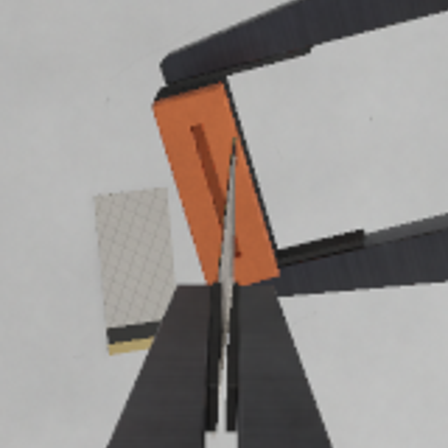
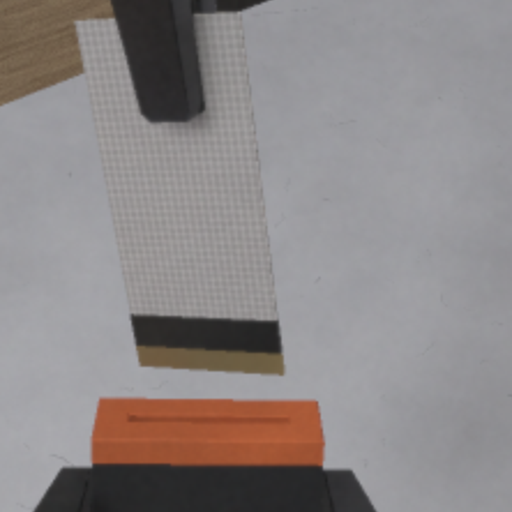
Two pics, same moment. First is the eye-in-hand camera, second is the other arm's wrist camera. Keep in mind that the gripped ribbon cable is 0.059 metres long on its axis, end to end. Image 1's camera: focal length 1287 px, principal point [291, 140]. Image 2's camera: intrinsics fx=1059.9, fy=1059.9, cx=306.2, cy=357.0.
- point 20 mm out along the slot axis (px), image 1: [212, 218]
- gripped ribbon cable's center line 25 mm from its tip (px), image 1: [225, 260]
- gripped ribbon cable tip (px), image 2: [210, 369]
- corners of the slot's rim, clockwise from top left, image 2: [130, 414], [287, 416], [288, 422], [129, 421]
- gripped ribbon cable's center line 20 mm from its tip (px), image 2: [193, 261]
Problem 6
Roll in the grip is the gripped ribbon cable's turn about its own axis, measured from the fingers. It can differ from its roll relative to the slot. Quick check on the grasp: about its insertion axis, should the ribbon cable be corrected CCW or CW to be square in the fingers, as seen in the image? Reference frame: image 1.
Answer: CCW
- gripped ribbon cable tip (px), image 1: [227, 202]
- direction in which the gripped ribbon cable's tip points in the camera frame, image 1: [-0.03, -0.35, 0.94]
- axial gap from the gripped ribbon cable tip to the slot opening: 0.0115 m
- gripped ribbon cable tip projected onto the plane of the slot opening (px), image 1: [228, 188]
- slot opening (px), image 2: [209, 418]
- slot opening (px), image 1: [215, 192]
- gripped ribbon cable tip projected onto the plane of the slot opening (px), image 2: [209, 426]
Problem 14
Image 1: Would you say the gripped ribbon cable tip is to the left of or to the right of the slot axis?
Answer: right
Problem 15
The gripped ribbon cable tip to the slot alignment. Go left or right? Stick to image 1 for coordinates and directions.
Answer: left
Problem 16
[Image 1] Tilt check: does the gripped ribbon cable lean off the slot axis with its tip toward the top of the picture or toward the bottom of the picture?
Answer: up
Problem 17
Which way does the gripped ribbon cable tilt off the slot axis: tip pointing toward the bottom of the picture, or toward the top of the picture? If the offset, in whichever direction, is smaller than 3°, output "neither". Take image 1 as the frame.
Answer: up
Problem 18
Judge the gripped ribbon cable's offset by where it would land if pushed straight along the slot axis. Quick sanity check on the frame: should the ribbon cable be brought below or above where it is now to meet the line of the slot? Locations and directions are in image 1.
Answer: Below
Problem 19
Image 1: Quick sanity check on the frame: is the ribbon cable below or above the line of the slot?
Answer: Above
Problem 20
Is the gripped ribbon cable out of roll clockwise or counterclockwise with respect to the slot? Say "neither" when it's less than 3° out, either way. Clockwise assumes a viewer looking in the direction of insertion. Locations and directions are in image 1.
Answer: clockwise
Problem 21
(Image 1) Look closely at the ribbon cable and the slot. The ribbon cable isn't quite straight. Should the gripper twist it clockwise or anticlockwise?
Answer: anticlockwise
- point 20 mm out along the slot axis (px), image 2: [211, 318]
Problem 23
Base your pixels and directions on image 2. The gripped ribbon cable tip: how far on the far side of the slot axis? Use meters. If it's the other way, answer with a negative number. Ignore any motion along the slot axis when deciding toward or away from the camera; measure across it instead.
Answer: -0.0027
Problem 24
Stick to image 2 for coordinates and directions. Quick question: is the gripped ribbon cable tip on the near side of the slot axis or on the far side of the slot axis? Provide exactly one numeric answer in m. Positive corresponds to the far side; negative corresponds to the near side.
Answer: -0.0027
